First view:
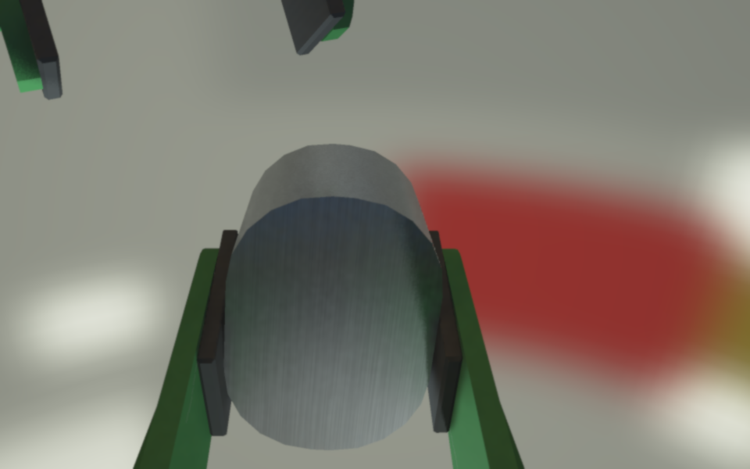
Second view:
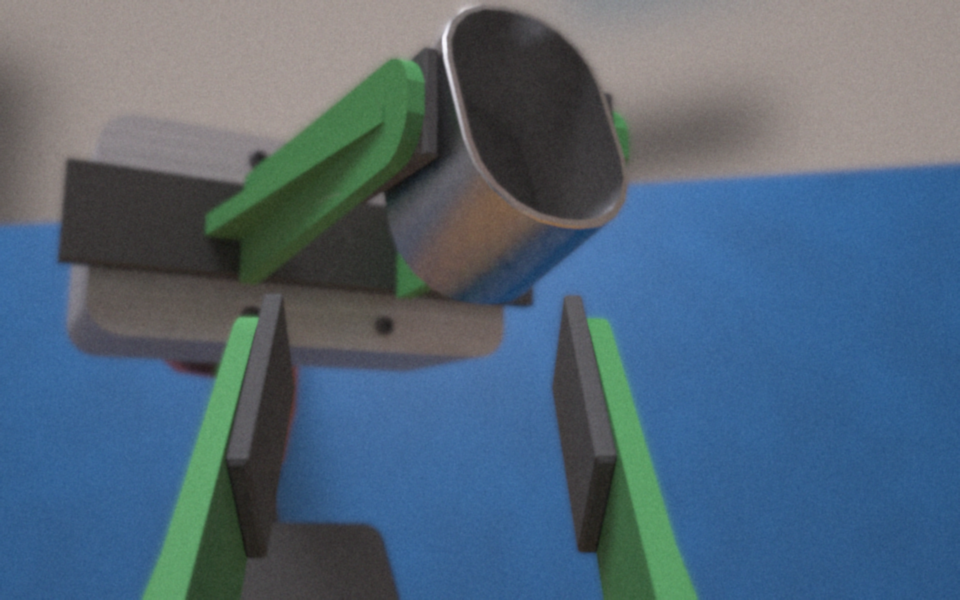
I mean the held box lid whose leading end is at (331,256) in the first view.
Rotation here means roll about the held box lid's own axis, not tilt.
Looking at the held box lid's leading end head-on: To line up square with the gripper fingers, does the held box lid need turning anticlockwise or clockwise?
clockwise
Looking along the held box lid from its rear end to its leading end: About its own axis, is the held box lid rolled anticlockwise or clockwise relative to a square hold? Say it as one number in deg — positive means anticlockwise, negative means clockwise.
-4.4
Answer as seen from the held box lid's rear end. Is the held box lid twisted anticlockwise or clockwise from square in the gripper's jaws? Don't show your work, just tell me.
clockwise
